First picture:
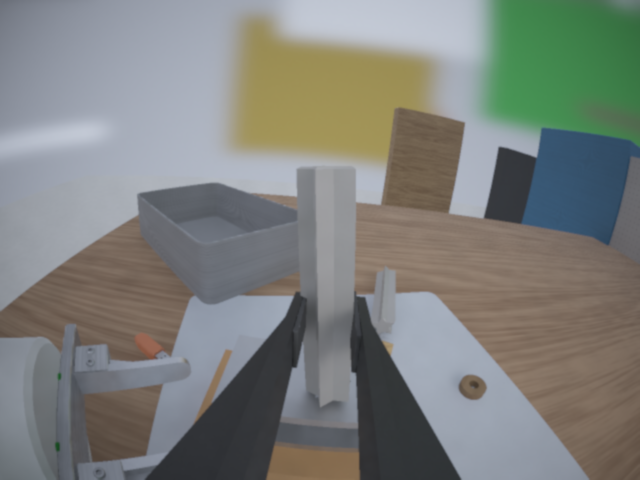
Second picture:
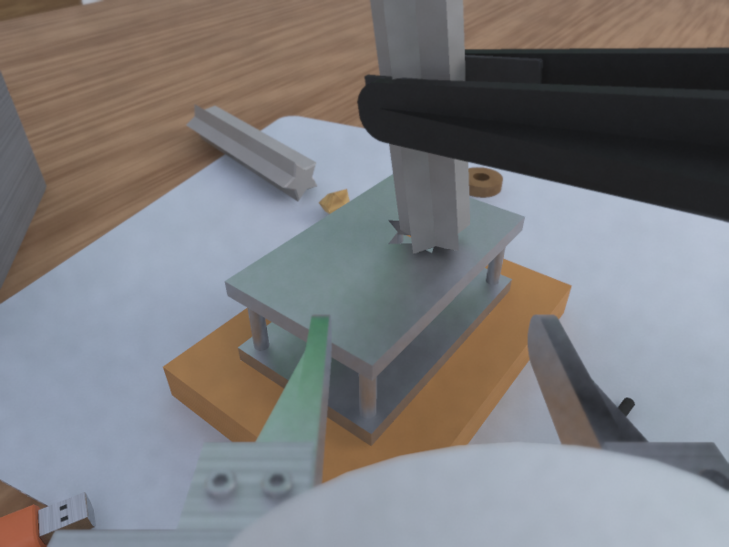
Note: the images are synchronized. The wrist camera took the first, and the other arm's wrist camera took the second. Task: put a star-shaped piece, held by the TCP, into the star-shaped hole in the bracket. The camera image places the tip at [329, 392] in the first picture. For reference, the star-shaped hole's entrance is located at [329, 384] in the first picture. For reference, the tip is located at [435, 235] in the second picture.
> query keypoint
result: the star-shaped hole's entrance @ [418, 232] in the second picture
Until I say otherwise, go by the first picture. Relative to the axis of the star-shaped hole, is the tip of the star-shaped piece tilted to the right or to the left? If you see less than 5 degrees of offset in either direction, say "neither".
Right

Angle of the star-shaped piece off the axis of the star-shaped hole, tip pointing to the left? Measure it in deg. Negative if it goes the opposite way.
-8

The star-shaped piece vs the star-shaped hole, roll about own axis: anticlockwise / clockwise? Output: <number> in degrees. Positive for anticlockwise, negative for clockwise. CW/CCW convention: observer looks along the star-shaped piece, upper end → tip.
15

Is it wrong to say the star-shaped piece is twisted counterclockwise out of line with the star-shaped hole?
No

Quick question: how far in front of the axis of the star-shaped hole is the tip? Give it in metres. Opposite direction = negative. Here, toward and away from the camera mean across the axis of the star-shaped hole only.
0.0067

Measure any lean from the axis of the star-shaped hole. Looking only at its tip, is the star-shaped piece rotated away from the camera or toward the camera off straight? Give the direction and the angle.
Toward the camera, 5°

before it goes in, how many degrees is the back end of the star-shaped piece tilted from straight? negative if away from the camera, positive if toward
-5°

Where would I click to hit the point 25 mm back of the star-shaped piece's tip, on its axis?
[329, 356]

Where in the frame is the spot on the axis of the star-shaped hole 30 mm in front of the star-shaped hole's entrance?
[337, 344]

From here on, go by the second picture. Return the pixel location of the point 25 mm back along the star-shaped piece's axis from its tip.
[429, 168]

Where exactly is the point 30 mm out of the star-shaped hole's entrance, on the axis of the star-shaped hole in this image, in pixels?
[423, 149]

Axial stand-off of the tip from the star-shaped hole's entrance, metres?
0.0014 m

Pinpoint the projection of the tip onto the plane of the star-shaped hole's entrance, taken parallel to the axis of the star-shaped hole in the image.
[435, 239]

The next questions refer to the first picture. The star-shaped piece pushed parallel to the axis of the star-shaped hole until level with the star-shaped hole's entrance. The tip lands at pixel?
[329, 394]
